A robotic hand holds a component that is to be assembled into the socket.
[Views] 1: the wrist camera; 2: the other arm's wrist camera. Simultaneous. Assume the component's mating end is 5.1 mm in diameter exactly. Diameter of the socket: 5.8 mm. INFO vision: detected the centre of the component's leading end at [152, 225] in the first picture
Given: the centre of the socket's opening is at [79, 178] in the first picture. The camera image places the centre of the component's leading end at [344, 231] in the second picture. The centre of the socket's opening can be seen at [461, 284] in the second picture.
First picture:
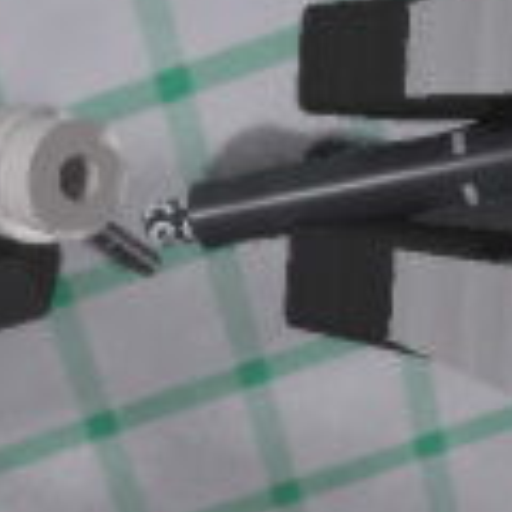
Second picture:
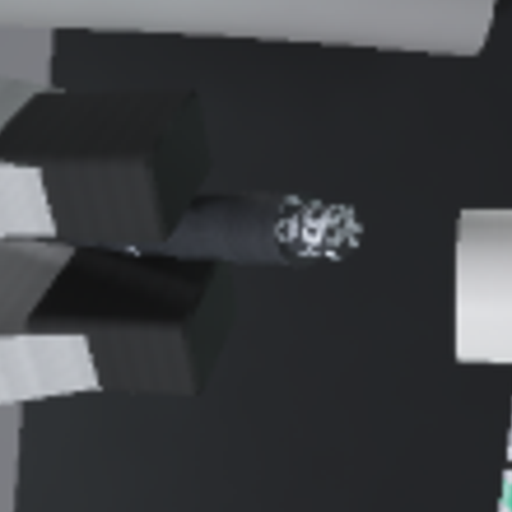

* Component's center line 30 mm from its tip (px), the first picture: [445, 169]
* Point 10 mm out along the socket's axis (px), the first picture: [131, 184]
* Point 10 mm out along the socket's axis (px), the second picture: [356, 282]
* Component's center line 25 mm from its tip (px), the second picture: [182, 224]
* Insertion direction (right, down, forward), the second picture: [0.98, 0.02, -0.21]
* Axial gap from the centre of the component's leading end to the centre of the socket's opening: 11 mm
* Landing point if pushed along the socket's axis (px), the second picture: [461, 233]
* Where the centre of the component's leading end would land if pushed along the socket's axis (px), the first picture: [92, 215]
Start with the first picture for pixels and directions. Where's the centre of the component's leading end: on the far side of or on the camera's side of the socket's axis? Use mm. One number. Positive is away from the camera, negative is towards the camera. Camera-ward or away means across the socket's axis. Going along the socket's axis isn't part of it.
3
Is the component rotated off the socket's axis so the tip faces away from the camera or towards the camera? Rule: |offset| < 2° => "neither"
Towards
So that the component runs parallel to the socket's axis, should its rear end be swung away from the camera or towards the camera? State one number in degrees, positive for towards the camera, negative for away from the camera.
28.2
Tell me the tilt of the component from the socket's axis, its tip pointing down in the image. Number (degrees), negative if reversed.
18.6
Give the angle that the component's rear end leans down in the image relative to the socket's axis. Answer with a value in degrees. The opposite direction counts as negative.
-18.6
